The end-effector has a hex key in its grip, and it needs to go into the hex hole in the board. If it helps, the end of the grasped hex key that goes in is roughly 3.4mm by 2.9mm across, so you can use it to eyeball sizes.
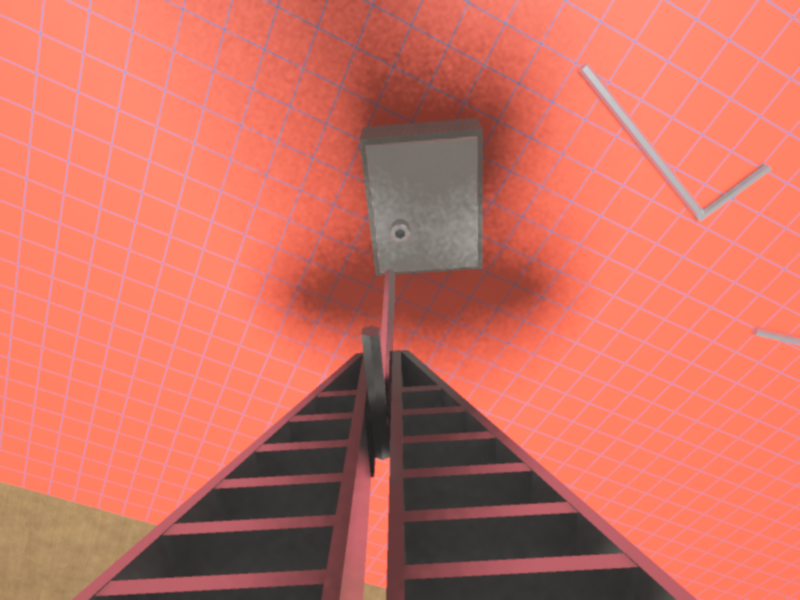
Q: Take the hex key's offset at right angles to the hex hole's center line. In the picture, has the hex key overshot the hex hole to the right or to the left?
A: It has overshot to the left.
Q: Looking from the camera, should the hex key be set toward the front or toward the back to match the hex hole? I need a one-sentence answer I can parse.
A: It should be set toward the front.
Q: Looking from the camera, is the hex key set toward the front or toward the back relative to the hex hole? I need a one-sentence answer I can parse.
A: It is set toward the back.
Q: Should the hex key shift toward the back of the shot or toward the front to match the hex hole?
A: Toward the front
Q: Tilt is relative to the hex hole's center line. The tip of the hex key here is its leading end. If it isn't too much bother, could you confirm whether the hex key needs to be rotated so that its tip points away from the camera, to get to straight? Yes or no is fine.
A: No
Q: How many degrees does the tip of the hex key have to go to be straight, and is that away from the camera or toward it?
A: 3°, toward the camera
